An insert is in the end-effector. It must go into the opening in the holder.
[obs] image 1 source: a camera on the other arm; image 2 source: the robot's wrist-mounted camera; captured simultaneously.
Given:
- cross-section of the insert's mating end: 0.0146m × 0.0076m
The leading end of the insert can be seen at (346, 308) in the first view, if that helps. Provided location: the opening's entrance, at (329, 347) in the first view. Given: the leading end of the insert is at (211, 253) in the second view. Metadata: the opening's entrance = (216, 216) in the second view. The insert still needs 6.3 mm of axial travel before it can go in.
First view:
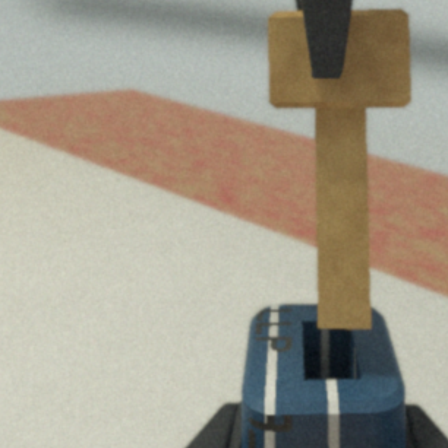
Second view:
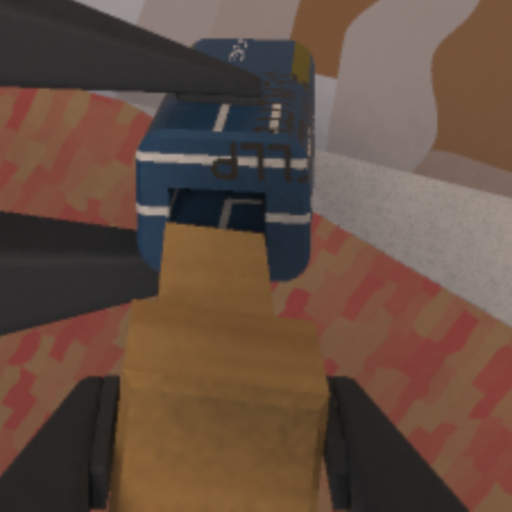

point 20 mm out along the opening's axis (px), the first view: (328, 221)
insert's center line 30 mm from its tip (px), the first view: (342, 113)
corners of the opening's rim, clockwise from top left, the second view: (168, 187), (265, 192), (266, 245), (169, 239)
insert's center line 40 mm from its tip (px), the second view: (214, 449)
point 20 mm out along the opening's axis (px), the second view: (198, 286)
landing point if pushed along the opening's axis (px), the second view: (217, 232)
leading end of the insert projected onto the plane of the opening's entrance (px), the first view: (346, 347)
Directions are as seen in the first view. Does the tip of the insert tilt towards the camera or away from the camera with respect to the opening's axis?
towards
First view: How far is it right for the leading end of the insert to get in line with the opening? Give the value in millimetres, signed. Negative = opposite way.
-2.6
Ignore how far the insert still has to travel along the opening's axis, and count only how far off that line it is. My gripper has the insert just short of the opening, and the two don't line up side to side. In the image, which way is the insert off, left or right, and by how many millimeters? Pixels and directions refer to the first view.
Right, 2.6 mm
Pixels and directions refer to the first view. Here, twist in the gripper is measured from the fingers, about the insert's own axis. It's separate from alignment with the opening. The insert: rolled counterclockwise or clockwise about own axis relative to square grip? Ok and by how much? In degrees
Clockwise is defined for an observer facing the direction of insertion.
clockwise, 7.2°
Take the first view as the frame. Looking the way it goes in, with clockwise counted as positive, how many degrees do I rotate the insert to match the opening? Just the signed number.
-7.2
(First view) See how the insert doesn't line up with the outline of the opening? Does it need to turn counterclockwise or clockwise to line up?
counterclockwise
